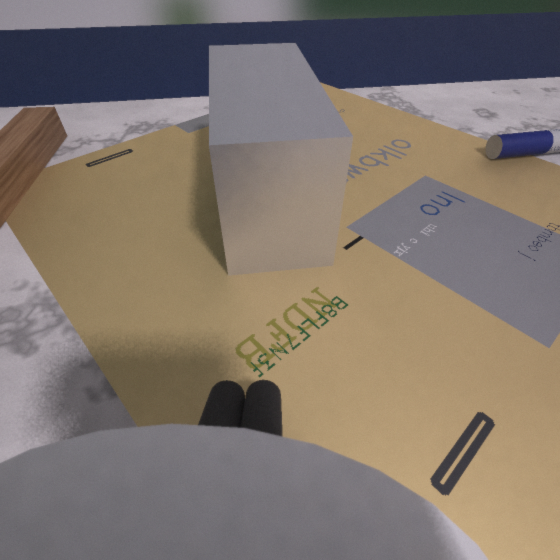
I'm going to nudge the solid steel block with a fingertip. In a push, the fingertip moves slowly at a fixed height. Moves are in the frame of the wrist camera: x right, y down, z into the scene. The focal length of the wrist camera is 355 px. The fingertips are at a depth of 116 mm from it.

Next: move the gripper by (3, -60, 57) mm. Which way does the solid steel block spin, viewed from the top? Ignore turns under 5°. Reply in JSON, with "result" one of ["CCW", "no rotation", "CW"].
{"result": "no rotation"}

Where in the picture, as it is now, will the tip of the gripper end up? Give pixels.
(262, 238)

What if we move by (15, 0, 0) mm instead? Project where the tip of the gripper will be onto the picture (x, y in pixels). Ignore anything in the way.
(292, 402)
